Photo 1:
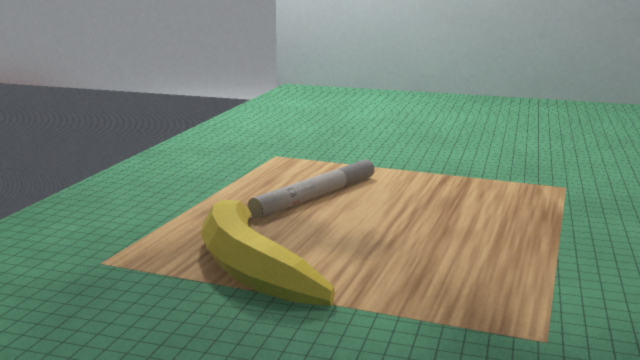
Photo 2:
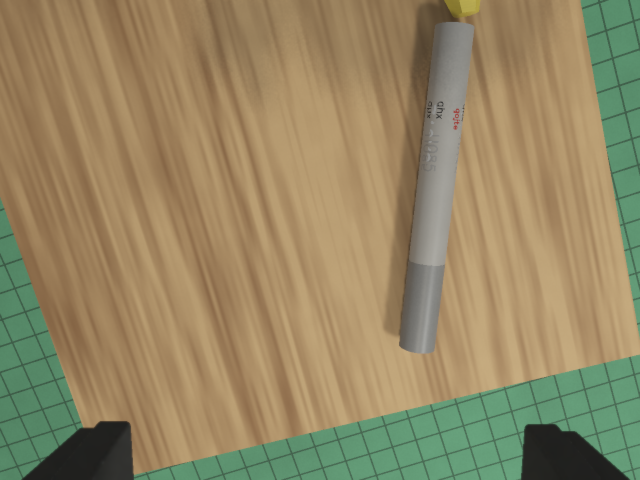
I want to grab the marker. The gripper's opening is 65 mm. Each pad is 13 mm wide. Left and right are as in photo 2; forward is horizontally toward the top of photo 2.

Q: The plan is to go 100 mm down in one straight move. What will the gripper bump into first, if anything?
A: Nothing
